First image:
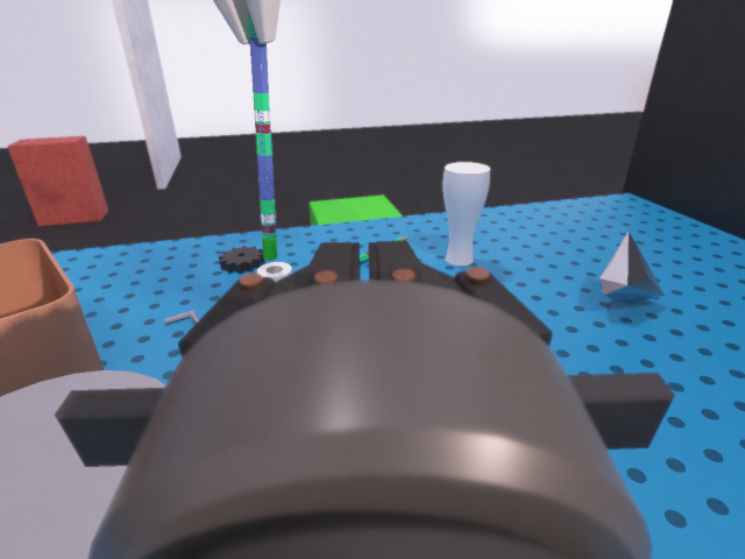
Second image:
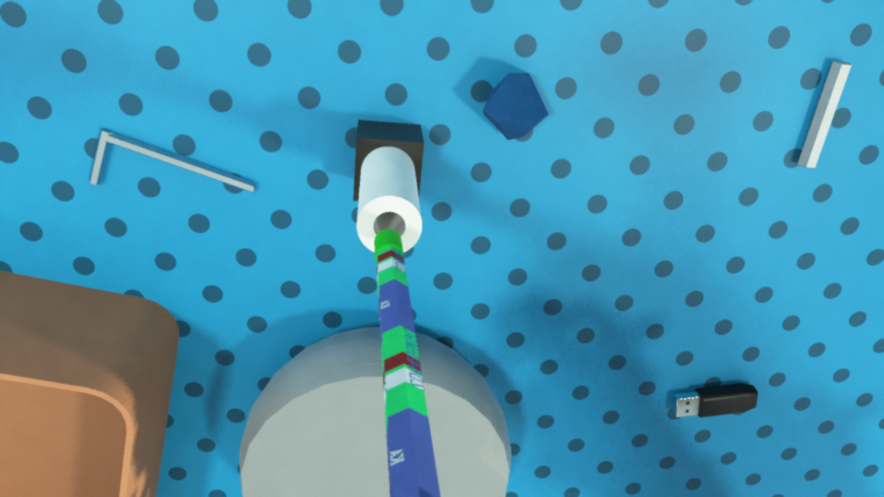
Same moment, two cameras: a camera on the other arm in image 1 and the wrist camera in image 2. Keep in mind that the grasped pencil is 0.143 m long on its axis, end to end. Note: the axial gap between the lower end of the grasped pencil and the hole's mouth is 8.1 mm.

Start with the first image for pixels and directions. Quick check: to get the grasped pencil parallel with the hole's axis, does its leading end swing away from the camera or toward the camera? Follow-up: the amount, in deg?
1° away
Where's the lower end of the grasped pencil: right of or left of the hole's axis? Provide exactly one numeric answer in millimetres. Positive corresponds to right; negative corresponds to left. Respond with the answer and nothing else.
-1.4
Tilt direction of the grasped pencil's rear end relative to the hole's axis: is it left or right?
right
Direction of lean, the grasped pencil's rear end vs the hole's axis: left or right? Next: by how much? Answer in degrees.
4° right
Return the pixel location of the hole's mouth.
[274, 269]
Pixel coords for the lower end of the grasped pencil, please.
[270, 258]
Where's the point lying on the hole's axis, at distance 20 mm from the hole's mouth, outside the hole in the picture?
[270, 239]
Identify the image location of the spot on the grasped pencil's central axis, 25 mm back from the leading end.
[268, 219]
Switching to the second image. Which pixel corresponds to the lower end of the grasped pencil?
[387, 240]
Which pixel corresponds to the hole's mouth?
[389, 226]
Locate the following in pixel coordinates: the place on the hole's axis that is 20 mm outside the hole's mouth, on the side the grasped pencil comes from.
[390, 253]
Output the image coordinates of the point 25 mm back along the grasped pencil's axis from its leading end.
[391, 274]
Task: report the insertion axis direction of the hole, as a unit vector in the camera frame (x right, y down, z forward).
[-0.08, -0.44, 0.90]
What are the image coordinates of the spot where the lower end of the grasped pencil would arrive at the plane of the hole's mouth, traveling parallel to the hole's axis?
[387, 230]
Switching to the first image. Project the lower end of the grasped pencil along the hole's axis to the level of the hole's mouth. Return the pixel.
[272, 270]
